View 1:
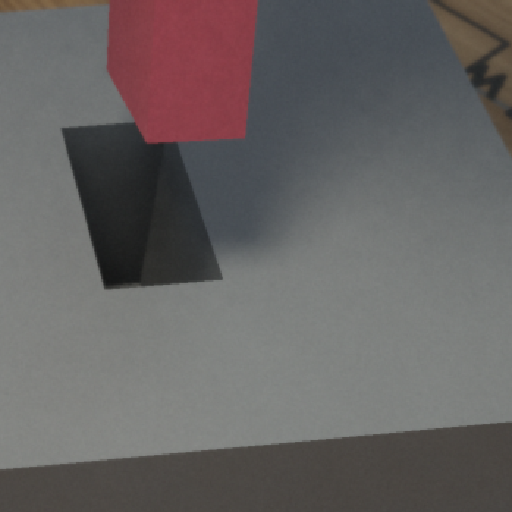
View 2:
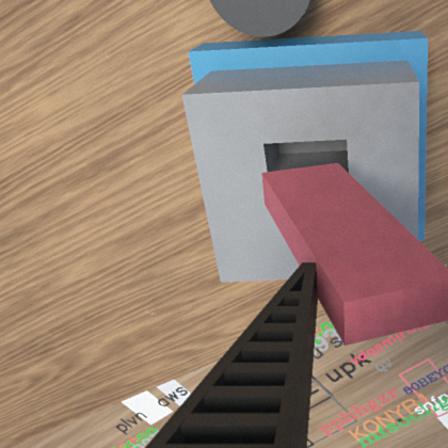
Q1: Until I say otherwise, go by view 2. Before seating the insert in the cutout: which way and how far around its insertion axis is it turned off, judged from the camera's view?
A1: clockwise 3°
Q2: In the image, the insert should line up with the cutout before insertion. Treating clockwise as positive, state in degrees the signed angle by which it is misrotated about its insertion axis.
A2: +3°
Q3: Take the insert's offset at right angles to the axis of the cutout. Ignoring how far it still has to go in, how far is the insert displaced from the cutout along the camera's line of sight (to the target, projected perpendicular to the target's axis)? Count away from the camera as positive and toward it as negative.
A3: +2.0 mm
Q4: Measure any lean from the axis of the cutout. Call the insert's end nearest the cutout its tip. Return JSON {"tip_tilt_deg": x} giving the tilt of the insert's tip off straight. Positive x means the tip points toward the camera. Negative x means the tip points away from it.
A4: {"tip_tilt_deg": -6}
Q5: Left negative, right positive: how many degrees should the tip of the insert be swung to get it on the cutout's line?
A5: 20°
